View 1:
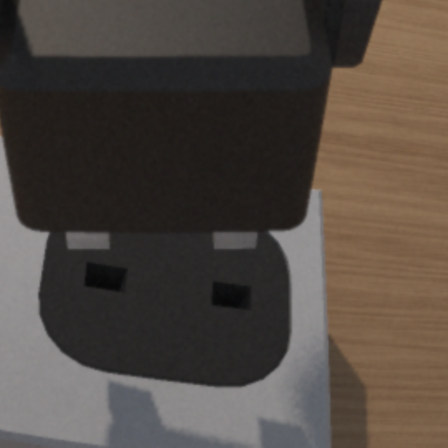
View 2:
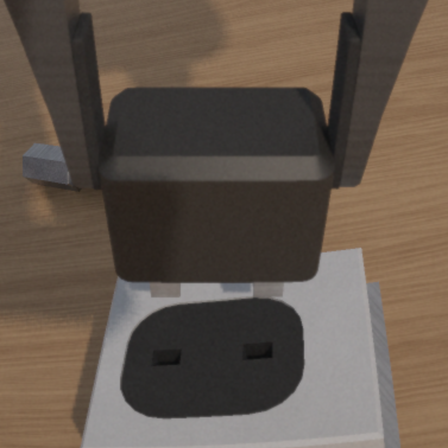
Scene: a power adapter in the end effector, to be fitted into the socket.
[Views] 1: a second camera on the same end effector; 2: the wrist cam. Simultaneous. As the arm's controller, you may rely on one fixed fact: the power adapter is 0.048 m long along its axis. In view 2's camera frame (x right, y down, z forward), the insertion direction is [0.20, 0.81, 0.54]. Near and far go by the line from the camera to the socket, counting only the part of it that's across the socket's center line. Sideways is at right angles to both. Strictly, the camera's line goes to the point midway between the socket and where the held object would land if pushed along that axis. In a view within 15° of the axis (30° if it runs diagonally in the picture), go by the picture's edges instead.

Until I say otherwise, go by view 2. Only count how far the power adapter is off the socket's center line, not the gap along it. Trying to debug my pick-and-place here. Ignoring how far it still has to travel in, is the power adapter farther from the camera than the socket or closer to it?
Farther
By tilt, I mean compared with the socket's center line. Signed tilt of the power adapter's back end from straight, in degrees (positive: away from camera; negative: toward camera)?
-8°
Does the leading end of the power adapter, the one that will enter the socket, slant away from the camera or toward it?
away
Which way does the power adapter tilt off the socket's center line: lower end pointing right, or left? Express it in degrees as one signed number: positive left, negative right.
+10
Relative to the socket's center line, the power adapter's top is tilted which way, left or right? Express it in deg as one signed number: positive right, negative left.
+10
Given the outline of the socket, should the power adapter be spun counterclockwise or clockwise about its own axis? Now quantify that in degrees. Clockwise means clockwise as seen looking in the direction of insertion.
3 degrees clockwise
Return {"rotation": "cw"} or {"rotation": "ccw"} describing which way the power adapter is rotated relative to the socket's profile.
{"rotation": "ccw"}
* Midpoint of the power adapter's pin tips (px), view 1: [161, 240]
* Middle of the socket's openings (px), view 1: [169, 287]
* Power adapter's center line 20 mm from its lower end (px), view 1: [161, 156]
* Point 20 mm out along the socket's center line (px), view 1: [196, 229]
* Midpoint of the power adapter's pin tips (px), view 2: [216, 291]
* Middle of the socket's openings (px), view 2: [211, 354]
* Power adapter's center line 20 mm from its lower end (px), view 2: [216, 230]
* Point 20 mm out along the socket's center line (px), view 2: [191, 300]
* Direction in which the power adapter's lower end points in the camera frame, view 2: [0.00, 0.78, 0.63]
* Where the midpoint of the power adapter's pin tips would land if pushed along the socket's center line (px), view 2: [233, 344]
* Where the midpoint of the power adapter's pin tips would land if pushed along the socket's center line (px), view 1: [138, 295]
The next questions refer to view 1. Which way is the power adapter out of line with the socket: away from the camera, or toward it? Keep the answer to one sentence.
It is out of line toward the camera.
